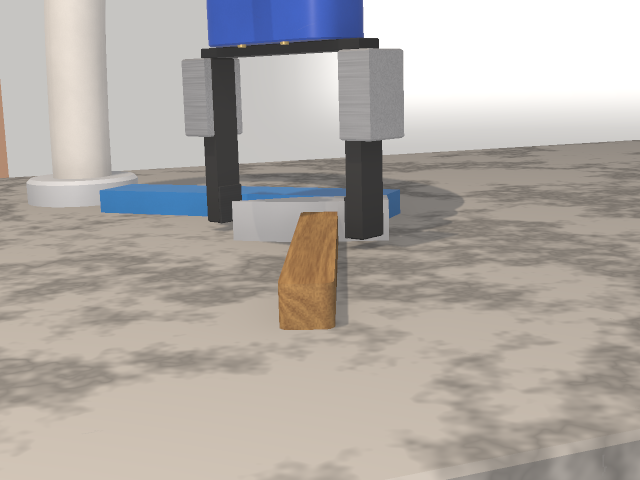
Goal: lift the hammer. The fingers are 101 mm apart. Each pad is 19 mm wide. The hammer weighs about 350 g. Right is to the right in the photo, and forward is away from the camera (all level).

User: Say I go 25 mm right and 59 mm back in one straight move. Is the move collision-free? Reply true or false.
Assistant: false
